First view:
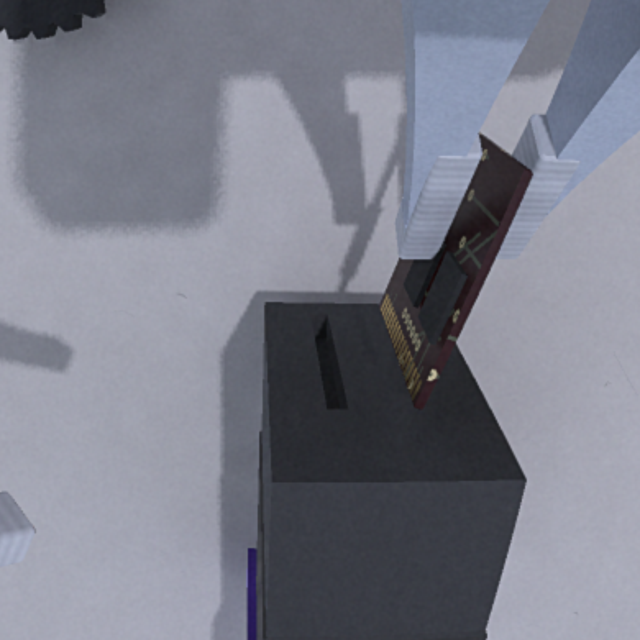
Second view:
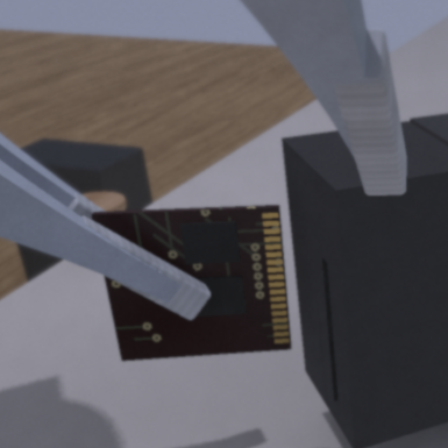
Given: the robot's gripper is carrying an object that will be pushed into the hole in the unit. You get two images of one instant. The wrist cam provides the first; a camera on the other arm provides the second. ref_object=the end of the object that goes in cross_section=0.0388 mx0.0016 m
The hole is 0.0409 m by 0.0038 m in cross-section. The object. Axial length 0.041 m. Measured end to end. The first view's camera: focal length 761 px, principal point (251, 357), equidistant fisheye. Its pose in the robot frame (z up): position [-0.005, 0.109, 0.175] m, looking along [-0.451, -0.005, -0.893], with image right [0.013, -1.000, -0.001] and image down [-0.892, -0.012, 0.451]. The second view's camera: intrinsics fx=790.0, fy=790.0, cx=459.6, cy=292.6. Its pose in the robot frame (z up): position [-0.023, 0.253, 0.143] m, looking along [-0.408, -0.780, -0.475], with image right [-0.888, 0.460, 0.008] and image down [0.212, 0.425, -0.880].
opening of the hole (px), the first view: (327, 356)
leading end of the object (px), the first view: (397, 352)
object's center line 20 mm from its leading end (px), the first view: (442, 253)
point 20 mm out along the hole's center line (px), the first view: (333, 259)
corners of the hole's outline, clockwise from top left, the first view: (310, 314), (327, 314), (348, 409), (326, 409)
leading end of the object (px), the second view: (285, 280)
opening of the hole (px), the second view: (330, 336)
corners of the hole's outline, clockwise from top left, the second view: (322, 256), (327, 263), (339, 408), (334, 400)
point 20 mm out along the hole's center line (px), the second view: (248, 356)
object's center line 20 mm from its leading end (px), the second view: (200, 284)
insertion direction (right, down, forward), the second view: [0.89, -0.21, 0.41]
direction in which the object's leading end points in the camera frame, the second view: [0.98, -0.06, 0.17]
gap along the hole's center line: 6.7 mm
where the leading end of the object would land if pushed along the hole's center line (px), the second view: (312, 274)
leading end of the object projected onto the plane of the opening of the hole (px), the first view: (394, 385)

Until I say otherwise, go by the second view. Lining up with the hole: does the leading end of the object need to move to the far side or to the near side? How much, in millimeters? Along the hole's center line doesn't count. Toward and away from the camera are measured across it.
4.1 mm to the near side

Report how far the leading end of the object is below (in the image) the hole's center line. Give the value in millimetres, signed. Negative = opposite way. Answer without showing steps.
-15.6

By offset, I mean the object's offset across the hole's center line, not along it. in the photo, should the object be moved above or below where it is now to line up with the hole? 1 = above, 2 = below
2

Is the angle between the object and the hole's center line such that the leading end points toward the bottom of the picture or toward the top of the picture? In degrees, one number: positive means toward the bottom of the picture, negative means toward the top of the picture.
9.5

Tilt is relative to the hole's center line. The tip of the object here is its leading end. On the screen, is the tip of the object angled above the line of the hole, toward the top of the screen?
No

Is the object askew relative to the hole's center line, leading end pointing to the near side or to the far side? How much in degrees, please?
14.6° to the near side
